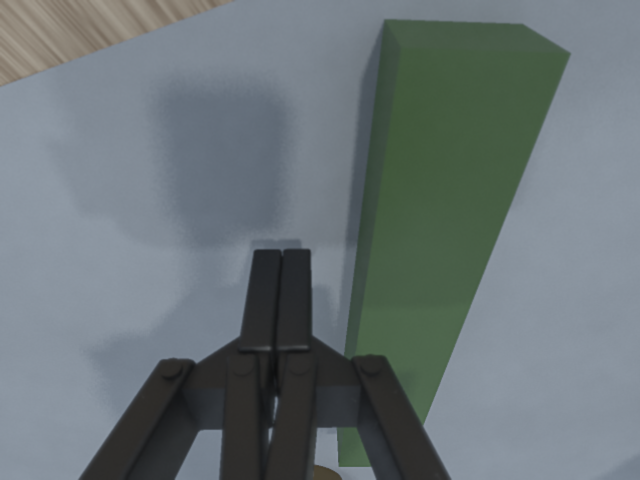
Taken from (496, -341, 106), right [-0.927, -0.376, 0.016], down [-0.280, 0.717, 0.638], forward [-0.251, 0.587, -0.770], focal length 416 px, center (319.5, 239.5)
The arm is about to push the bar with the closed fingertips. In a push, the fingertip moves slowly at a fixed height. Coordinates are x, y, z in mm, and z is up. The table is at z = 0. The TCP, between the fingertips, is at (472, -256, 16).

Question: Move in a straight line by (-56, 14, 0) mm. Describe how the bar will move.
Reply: It slides along with almost no turn.

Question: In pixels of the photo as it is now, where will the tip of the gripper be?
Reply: (420, 342)

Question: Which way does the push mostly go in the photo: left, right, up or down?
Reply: right
